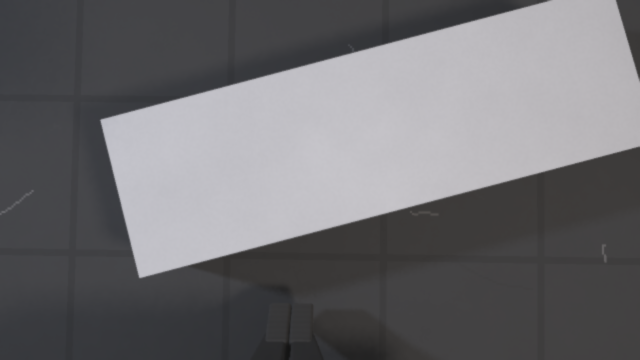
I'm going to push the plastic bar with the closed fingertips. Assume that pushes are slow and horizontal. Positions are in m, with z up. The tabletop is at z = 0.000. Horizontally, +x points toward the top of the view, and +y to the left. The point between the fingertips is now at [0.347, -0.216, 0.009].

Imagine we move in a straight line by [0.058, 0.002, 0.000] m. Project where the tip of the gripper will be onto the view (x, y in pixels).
[286, 115]

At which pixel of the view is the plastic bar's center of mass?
[371, 137]

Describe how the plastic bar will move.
It slides, and turns clockwise by about 30° (seen from above).
